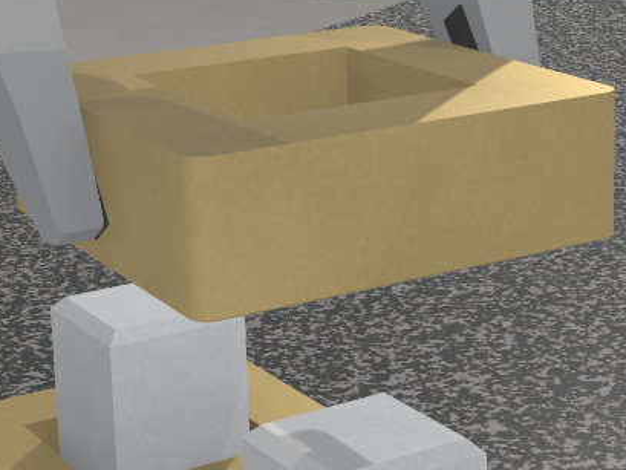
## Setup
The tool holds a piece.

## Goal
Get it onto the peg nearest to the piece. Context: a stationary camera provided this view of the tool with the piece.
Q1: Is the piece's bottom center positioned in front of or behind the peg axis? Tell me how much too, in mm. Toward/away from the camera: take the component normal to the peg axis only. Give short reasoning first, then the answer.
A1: Bottom at [304, 220], peg at [362, 431]
Gap along the axis ≈ 29.6 mm
Pushed straight on, it lands at [311, 429]
Its miss has a component of 4.0 px away from the viewer
Scale that way ≈ 2.88 px/mm
Offset = 4.0 / 2.88 = 1.4 mm
Answer: 1.4 mm behind

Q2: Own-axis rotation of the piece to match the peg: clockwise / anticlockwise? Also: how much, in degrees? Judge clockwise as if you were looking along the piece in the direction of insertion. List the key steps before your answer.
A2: Across its bottom, its midline runs from [94, 260] to [490, 186]
Matched to the peg, that would run from [97, 261] to [486, 184]
So it's rolled about 2° clockwise
Answer: 2 degrees anticlockwise

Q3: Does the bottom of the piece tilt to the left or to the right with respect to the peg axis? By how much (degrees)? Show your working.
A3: Bottom at [304, 220]
10 mm back along its center line: [302, 147]
If it were straight, that would be at [302, 147]
The difference has a component of 0.0 px to the right
At about 7.58 px/mm, that's 0.0 / 7.58 = 0.0 mm
Its upper end leans asin(0.0 / 10) = 0° that way
Answer: 0 degrees

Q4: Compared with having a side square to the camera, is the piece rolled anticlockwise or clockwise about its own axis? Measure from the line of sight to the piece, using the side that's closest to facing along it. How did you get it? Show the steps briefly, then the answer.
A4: Across its bottom, its midline runs from [94, 260] to [490, 186]
Square to the camera, that would run from [78, 228] to [528, 212]
So it's rolled about 28° anticlockwise
Answer: Anticlockwise
